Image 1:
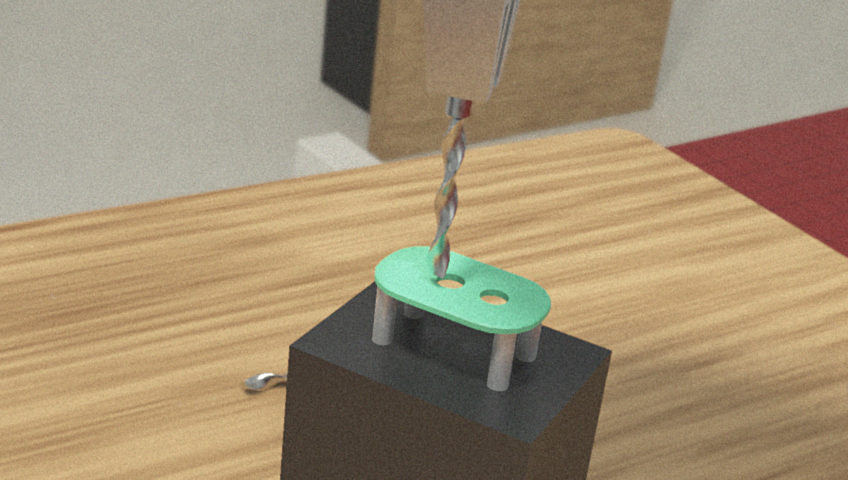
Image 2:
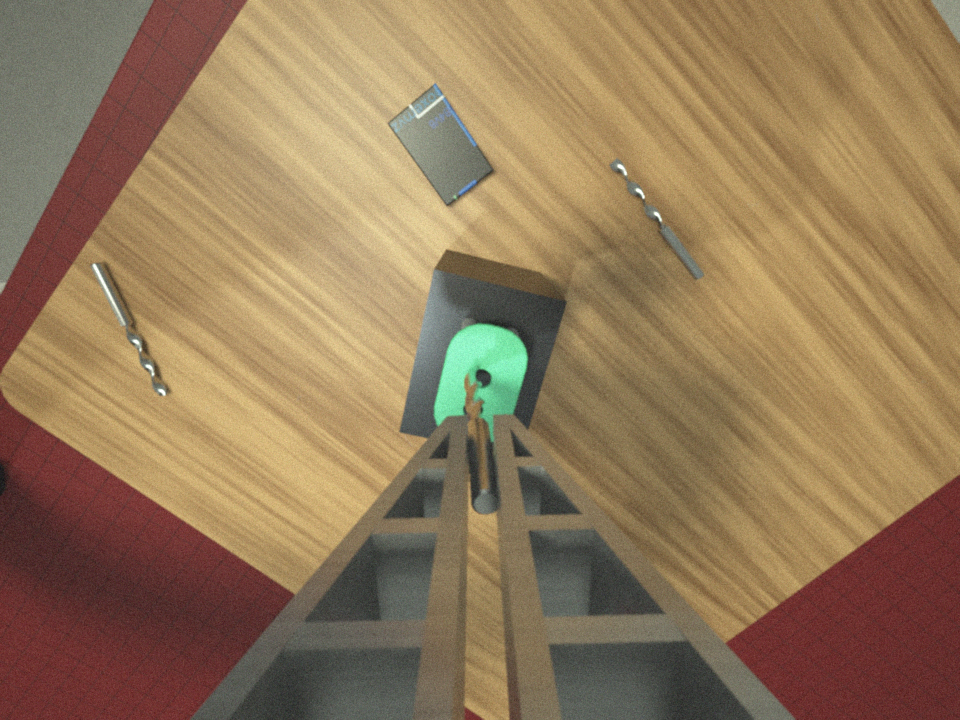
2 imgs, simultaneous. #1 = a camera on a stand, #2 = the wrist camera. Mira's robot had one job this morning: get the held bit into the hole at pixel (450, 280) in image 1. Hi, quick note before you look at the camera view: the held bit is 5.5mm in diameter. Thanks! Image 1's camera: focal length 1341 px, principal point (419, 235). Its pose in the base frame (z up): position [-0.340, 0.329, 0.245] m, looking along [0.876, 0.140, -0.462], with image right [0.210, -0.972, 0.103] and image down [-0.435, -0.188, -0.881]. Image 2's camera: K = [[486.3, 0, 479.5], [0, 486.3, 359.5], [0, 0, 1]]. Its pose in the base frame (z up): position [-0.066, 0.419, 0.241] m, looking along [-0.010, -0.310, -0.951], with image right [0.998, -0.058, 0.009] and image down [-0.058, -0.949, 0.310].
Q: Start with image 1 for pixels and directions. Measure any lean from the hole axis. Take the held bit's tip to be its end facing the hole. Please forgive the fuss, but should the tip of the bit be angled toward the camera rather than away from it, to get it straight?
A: No

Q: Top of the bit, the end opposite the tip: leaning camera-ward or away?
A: Away

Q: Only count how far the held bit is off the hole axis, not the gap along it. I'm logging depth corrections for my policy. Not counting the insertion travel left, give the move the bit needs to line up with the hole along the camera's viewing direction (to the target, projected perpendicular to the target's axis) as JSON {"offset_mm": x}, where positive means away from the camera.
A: {"offset_mm": 2.5}

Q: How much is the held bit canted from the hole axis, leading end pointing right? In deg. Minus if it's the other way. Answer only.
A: -1
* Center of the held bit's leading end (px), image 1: (436, 272)
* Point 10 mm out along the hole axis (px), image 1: (455, 243)
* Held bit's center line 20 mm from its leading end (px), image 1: (447, 194)
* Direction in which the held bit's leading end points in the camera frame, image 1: [-0.12, 0.90, 0.42]
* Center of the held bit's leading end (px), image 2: (471, 373)
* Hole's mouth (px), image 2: (481, 378)
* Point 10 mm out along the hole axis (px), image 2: (481, 390)
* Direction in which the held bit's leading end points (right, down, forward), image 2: [-0.05, -0.31, 0.95]
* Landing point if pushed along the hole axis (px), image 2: (471, 370)
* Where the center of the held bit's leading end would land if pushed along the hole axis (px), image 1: (434, 284)

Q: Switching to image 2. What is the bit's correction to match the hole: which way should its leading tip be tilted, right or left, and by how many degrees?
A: Right, 3 degrees

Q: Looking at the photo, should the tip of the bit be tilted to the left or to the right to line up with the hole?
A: To the right.

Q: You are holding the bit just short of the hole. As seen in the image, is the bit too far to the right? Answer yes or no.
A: No
